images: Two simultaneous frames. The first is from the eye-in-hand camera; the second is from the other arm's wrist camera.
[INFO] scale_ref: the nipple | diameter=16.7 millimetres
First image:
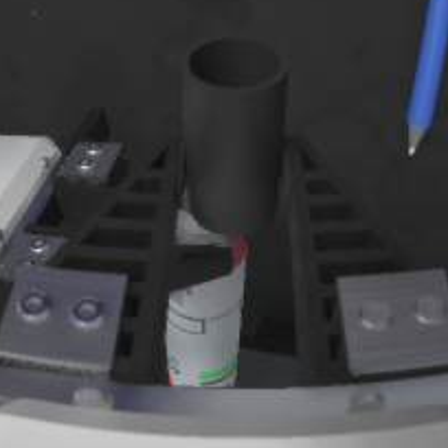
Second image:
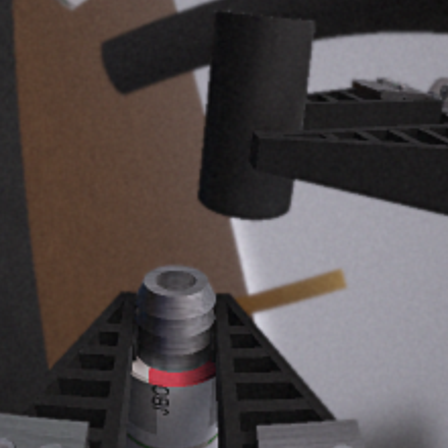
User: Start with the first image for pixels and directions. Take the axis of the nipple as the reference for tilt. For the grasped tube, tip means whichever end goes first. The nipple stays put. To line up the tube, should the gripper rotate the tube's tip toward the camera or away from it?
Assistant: Rotate the tip 4° toward the camera.
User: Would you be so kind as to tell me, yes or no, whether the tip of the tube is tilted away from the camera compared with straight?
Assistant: Yes
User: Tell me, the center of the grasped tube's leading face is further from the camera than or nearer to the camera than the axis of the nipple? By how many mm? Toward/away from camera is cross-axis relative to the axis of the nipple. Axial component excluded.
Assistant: Nearer, 15.4 mm
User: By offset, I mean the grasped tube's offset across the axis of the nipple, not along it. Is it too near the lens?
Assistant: Yes
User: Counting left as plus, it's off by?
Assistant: -7.3 mm
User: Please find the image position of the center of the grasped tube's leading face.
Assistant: (233, 204)
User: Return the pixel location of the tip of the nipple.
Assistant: (203, 200)
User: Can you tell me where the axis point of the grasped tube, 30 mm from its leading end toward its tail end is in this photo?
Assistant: (234, 99)
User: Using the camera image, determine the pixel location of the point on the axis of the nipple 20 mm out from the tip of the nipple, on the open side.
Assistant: (203, 140)
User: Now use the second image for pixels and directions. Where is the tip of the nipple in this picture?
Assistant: (175, 280)
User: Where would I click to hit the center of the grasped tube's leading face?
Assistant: (243, 201)
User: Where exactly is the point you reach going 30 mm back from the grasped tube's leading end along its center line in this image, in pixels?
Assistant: (260, 60)
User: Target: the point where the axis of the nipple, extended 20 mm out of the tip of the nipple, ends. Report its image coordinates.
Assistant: (177, 188)
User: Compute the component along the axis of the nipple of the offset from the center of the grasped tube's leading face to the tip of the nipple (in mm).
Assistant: 13.7 mm
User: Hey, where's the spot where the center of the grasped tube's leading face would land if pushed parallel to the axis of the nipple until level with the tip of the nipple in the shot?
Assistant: (240, 259)
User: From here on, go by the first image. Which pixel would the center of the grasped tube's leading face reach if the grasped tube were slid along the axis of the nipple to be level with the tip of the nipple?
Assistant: (231, 243)
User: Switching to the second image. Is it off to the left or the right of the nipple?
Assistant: right
